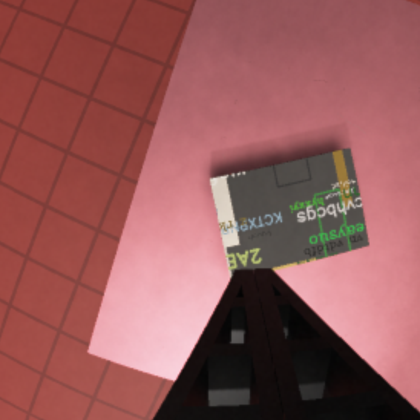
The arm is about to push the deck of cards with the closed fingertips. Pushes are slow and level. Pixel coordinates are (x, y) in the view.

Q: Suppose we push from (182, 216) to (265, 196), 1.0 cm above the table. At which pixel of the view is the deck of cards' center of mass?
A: (289, 213)

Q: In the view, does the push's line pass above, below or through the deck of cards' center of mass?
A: Above it

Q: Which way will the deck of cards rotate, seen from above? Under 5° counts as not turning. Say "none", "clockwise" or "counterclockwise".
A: clockwise
